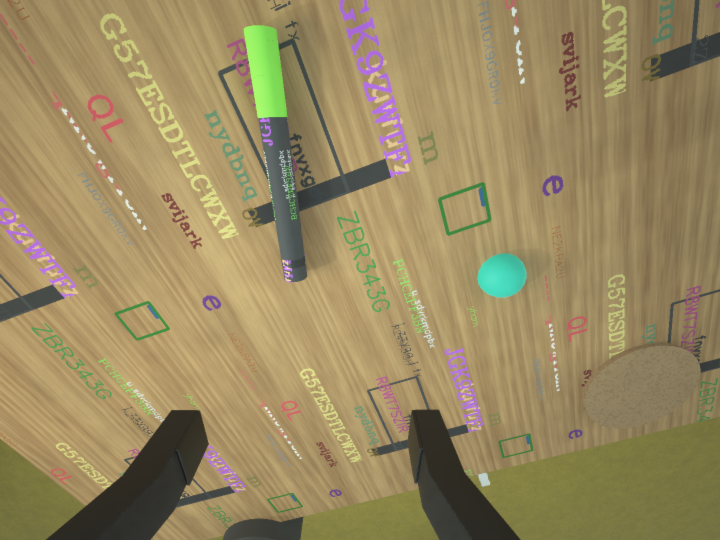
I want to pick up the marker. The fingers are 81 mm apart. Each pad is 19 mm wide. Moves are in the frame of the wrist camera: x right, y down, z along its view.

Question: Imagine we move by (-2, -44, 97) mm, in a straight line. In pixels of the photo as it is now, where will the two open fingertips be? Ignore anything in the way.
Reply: (270, 295) and (384, 297)

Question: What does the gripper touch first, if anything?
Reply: Nothing
